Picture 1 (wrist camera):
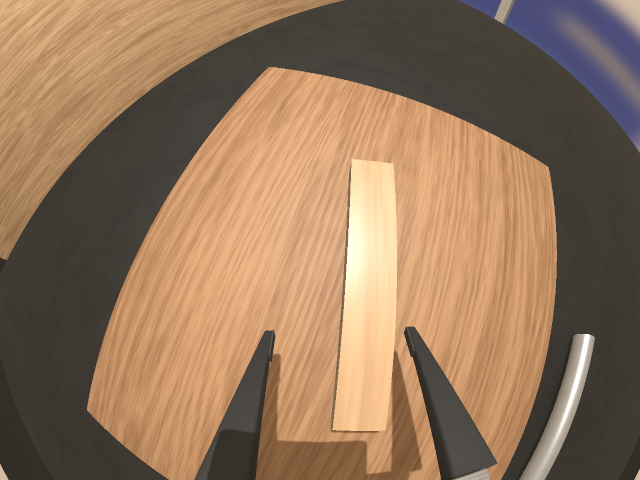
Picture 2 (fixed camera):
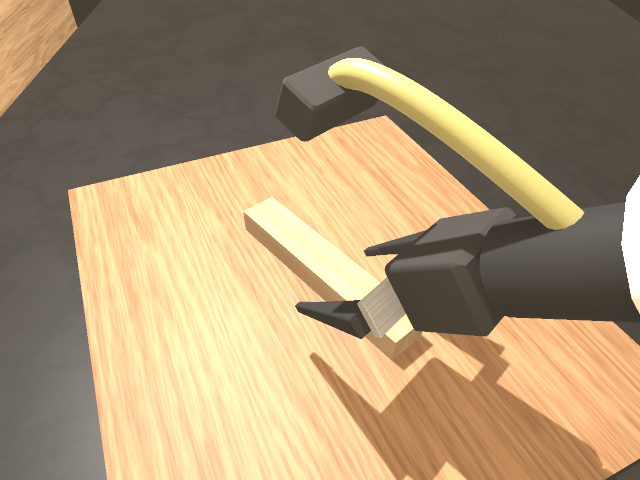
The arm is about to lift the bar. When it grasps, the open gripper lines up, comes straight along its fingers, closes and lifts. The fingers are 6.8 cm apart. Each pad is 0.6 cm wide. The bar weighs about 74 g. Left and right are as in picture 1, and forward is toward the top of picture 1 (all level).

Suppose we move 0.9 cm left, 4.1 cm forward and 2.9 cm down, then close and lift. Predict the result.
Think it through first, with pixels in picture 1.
Open fingertips: (271, 268) and (373, 267)
Their height above the table: 0.9 cm
Way in: a finger hits the bar at (380, 294).
Answer: A finger hits the bar on the way in.
